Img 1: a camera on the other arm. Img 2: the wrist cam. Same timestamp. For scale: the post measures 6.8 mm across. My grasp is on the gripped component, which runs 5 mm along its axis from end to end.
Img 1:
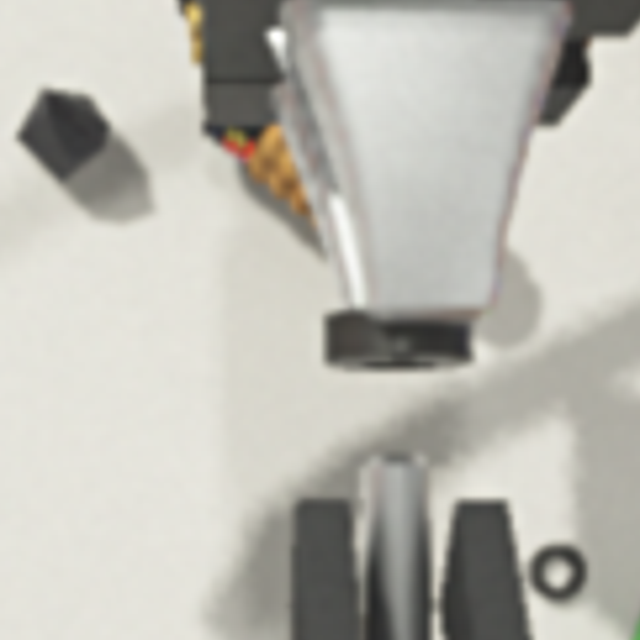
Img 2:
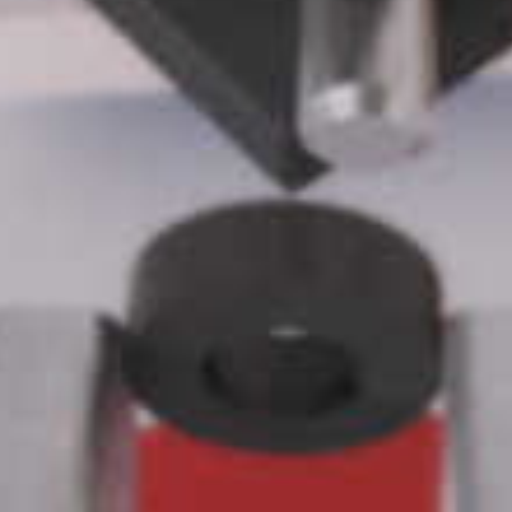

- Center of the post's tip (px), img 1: [397, 455]
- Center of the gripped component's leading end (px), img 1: [398, 365]
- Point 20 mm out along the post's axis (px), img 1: [393, 257]
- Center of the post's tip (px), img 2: [365, 144]
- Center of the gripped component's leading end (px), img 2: [286, 288]
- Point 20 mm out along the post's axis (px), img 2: [361, 501]
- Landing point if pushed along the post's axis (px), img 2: [291, 142]
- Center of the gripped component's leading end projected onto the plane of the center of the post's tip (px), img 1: [400, 453]

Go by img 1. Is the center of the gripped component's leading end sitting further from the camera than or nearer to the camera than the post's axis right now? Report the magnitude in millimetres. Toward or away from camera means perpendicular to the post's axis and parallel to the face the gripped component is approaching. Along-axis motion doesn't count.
Nearer, 3.6 mm

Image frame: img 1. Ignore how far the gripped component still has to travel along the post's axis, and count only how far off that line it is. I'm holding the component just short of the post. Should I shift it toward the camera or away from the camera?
I should shift it away from the camera.
